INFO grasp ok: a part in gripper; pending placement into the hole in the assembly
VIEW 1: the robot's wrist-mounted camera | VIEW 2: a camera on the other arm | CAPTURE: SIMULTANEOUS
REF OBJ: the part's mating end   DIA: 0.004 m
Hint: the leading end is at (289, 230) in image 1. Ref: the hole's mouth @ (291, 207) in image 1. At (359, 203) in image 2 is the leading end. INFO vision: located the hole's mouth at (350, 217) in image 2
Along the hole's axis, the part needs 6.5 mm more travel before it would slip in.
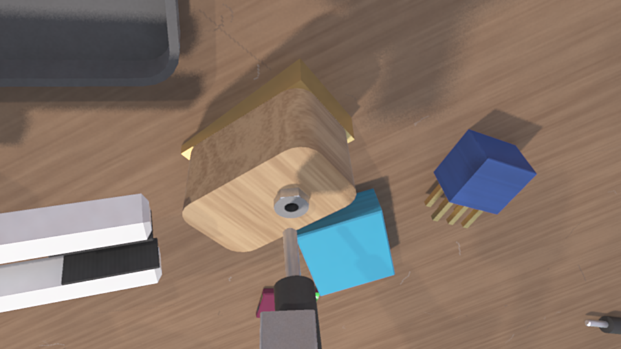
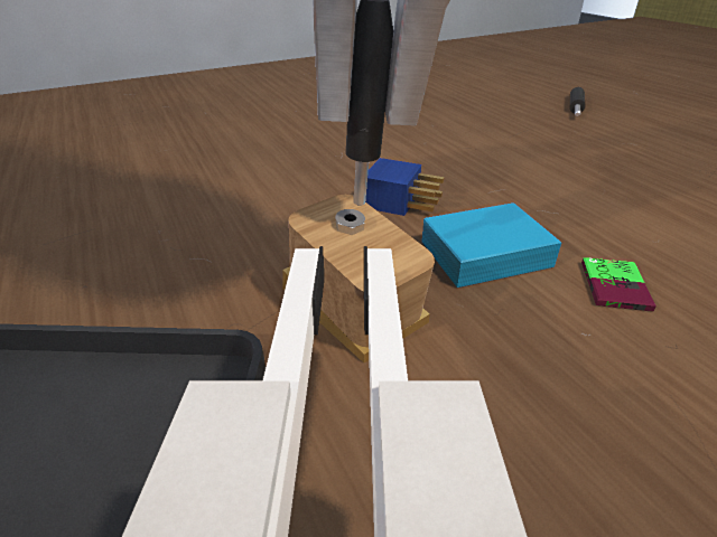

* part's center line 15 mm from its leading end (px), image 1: (293, 276)
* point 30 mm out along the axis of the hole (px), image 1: (296, 301)
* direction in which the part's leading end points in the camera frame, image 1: [-0.10, -0.73, 0.68]
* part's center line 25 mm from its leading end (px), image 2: (364, 131)
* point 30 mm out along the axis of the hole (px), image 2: (357, 135)
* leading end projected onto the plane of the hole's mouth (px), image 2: (357, 219)
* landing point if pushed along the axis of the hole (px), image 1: (288, 212)
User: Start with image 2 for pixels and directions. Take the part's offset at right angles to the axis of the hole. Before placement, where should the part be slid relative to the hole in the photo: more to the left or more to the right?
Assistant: It should be slid more to the left.
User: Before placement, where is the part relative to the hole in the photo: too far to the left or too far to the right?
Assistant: It's too far to the right.
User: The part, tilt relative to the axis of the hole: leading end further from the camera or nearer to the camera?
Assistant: nearer
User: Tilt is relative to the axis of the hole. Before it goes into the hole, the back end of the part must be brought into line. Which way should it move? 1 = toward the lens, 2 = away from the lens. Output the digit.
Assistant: 1
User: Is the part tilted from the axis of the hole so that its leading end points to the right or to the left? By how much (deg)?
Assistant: 0.8 degrees right
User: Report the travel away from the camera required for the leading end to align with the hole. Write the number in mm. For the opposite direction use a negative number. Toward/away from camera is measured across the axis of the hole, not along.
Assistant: +0.6
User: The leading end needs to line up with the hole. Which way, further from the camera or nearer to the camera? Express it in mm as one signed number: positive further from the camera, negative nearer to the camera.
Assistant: +0.6
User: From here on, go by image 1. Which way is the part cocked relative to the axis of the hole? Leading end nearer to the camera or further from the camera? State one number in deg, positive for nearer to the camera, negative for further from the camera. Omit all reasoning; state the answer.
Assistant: -0.6
